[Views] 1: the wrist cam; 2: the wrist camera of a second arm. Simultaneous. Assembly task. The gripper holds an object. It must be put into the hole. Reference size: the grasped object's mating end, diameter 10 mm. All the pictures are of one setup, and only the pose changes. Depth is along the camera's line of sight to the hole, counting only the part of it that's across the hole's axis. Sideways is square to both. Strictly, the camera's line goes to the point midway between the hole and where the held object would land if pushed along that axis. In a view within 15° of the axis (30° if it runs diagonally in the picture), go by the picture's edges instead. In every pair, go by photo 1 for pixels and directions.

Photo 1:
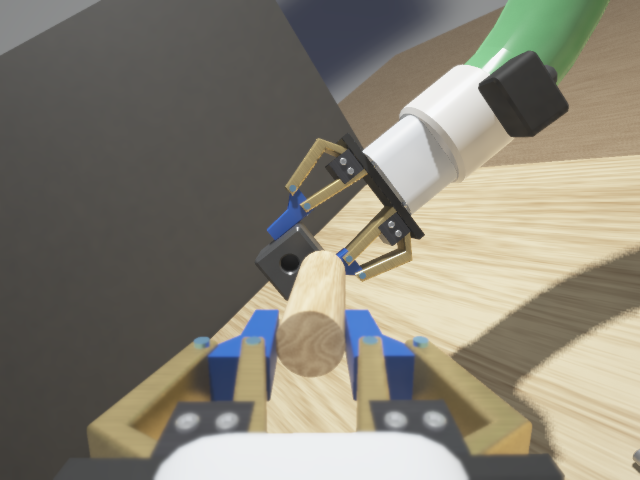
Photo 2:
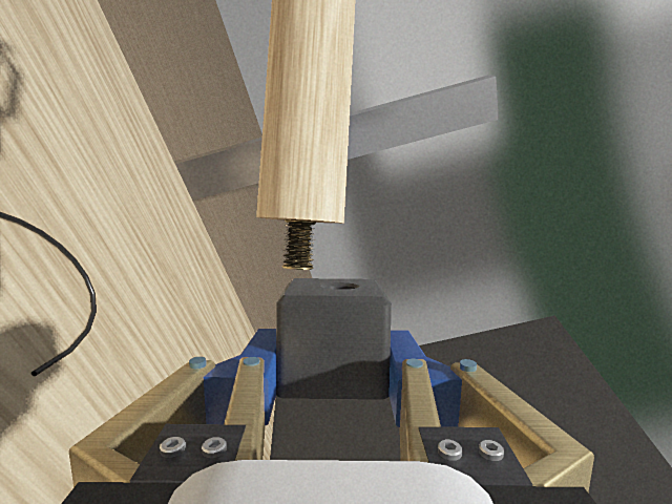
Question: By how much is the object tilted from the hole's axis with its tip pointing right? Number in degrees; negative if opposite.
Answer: 4

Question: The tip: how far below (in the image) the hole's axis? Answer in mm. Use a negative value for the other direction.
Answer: 0.3

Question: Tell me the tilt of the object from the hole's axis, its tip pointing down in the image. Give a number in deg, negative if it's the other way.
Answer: 0

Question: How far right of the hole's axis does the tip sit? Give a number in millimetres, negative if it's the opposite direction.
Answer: 21.2

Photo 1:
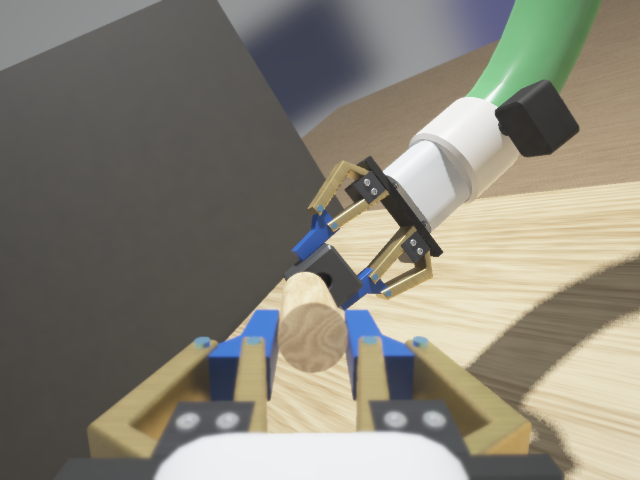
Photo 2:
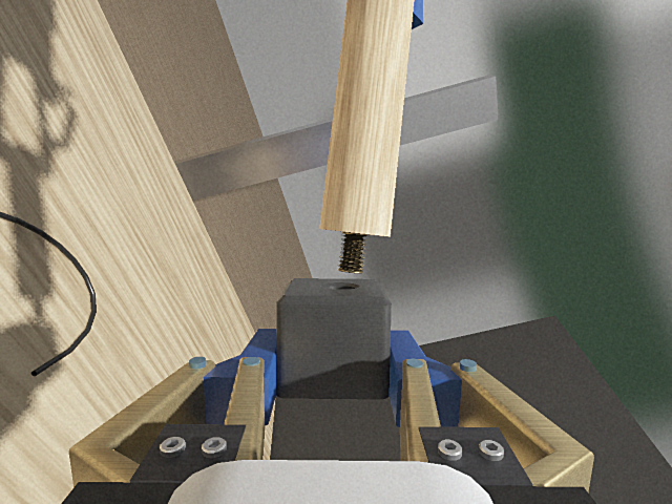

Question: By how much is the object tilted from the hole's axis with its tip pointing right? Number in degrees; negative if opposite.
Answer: 6

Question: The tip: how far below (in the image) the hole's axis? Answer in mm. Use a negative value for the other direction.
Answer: 4.7

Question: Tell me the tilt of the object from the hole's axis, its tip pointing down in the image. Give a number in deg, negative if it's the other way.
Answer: 3

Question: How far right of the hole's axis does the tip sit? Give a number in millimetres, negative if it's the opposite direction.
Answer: -12.0

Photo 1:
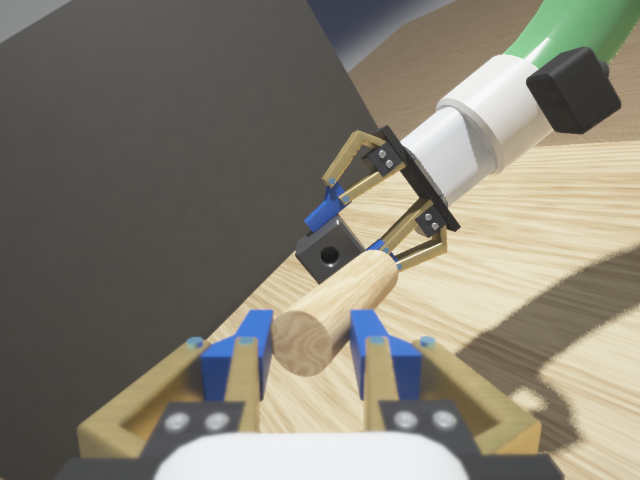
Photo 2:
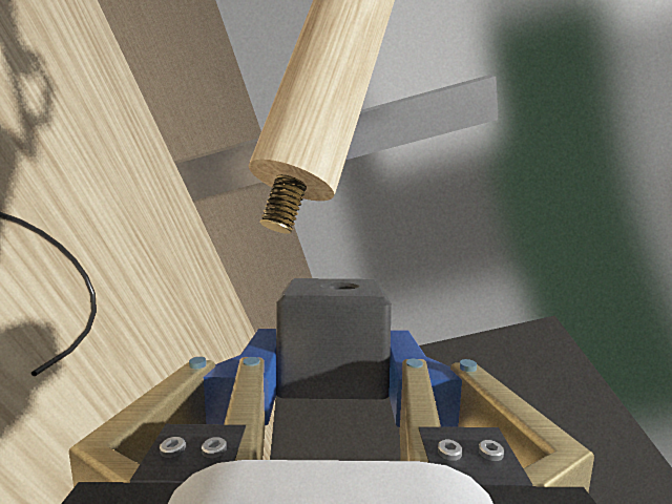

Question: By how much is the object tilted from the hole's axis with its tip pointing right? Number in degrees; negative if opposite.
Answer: 21

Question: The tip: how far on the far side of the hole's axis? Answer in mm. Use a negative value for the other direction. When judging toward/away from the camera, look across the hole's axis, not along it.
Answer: 11.1

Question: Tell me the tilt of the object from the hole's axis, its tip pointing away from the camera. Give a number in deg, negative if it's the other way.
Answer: 11

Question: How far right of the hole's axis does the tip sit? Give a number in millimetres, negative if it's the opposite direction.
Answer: 27.9

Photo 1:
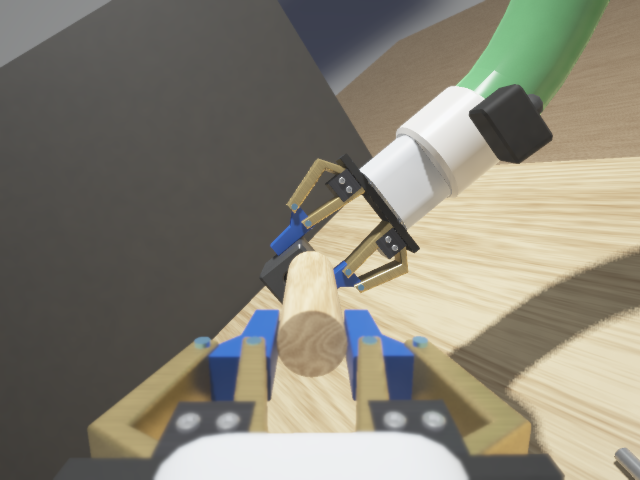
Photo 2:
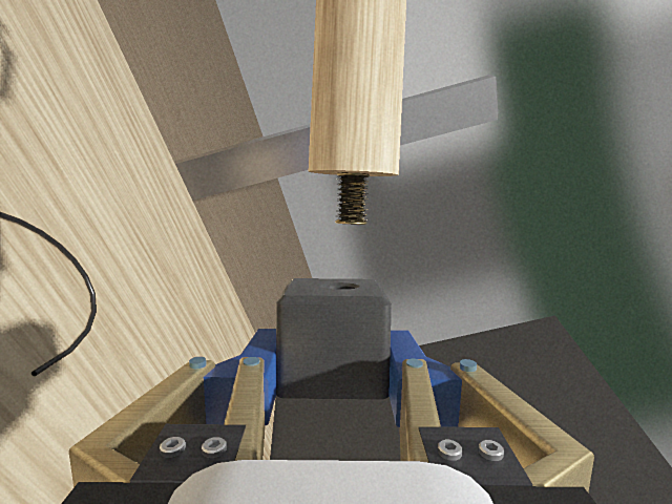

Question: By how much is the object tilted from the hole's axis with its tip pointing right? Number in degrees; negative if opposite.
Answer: 0

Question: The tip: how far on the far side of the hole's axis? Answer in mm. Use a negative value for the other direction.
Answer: -14.9

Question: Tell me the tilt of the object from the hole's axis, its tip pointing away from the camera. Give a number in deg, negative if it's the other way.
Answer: 2

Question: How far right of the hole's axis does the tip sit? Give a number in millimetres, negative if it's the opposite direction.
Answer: 11.2

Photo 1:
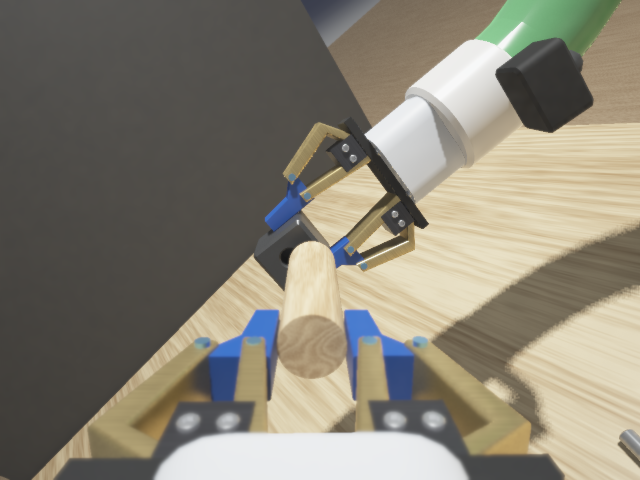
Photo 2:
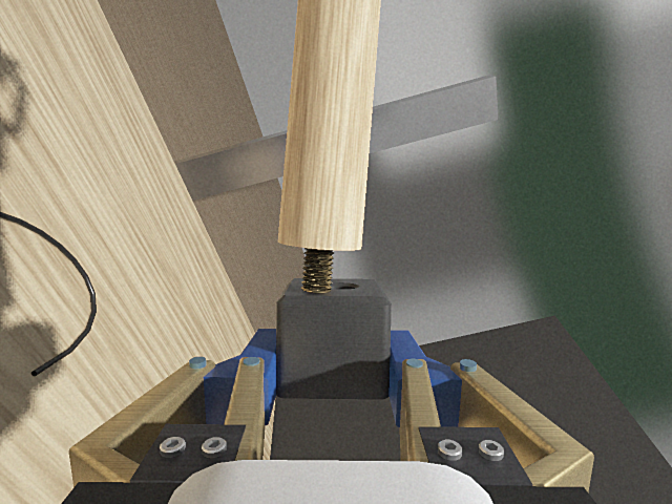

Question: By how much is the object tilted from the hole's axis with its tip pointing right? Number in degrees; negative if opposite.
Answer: 2

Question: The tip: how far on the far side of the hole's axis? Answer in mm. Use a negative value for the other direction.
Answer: -0.7

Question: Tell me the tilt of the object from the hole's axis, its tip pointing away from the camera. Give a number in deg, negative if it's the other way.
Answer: 4

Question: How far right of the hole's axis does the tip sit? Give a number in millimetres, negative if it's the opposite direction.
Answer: 13.5

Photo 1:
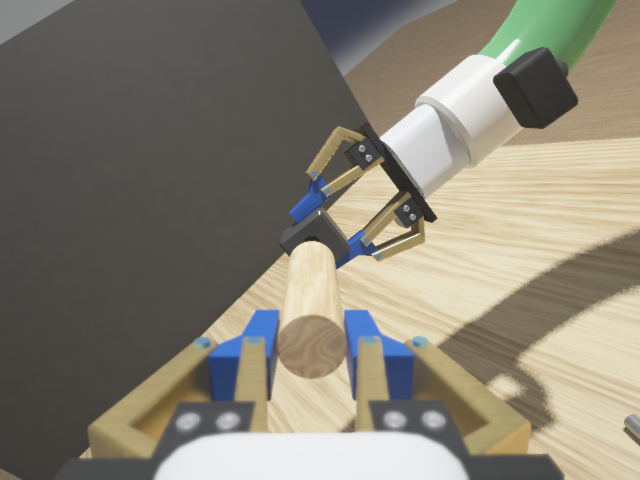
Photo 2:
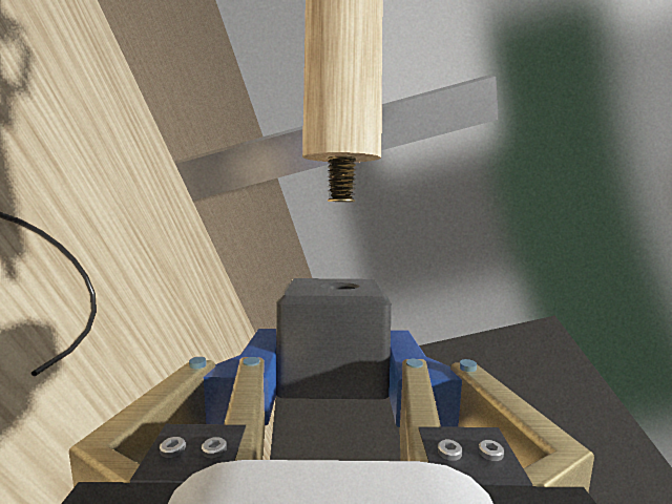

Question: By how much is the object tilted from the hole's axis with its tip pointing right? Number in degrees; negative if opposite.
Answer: 0

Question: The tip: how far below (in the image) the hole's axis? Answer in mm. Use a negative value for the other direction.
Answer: 0.0

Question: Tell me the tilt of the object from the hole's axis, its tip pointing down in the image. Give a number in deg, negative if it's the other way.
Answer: 0

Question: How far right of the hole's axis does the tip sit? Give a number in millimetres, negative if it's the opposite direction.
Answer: 0.0
